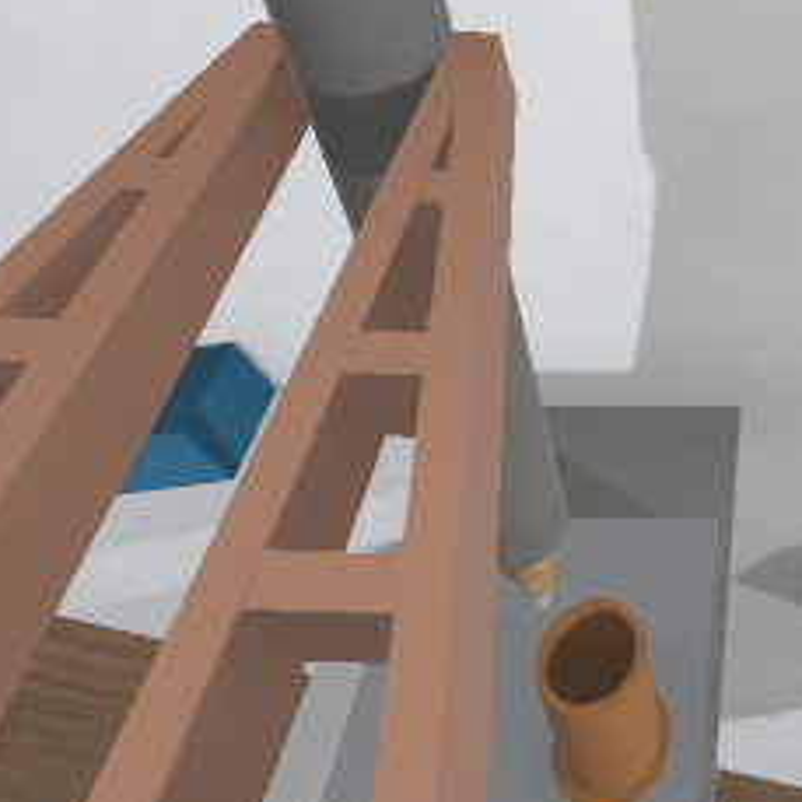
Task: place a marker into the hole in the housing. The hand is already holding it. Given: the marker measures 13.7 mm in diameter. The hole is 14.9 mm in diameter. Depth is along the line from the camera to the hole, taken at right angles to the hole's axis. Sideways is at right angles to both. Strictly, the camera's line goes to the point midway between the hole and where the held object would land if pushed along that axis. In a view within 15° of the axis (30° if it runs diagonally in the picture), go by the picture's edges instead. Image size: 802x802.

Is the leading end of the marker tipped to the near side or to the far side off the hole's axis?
Far side
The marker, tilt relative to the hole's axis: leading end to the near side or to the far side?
Far side
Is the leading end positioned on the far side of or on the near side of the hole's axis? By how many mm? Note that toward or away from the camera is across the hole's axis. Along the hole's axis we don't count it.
9.2 mm to the far side
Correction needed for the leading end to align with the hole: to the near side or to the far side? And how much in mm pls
9.2 mm to the near side
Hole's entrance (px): [590, 654]
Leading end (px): [544, 604]
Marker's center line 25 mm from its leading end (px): [523, 535]
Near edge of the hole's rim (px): [603, 699]
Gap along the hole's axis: 4.1 mm
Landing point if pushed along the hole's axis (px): [547, 615]
